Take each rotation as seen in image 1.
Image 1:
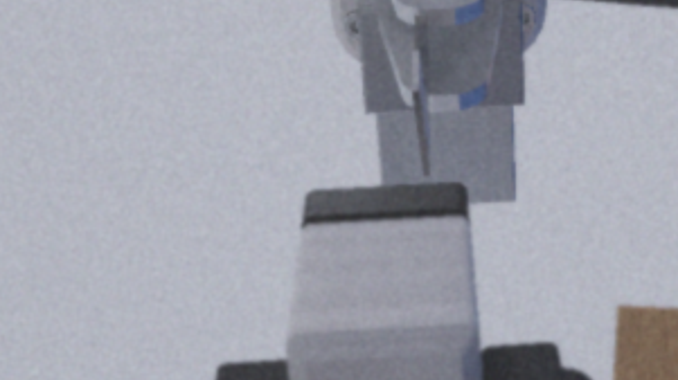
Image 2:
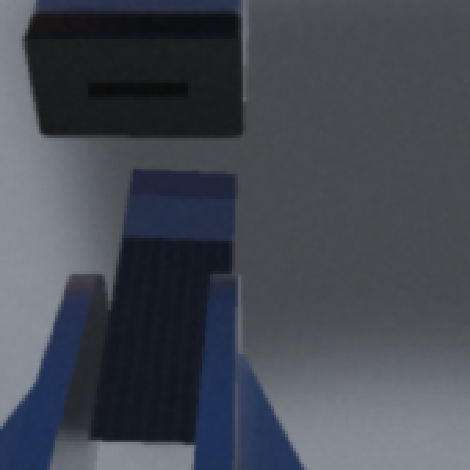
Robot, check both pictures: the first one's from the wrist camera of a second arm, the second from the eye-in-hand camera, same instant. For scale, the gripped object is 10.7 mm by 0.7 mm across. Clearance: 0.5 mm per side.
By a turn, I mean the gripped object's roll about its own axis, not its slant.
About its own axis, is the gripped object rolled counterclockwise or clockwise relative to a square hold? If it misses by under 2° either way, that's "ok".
counterclockwise
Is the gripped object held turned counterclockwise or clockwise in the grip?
counterclockwise
